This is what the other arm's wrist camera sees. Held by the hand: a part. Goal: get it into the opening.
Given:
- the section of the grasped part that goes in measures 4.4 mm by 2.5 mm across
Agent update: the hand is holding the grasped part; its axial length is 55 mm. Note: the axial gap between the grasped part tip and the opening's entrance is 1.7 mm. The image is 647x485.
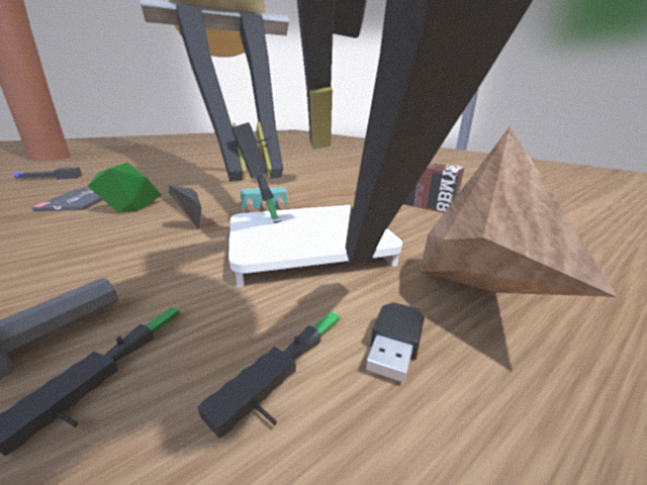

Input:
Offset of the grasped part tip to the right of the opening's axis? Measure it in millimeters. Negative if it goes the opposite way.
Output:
-1
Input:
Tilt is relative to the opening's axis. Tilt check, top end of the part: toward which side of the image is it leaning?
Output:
Left
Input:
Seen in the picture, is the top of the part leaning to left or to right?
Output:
left
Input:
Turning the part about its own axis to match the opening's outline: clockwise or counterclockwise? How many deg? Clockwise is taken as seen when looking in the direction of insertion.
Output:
Unclear from this view: probably between 53 degrees clockwise and 11 degrees counterclockwise. A closer look or another angle would help.
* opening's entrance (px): (277, 222)
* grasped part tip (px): (275, 218)
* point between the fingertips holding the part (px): (256, 174)
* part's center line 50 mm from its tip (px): (243, 134)
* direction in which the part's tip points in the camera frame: [0.26, 0.85, 0.46]
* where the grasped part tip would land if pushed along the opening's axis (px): (276, 221)
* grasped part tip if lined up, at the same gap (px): (277, 219)
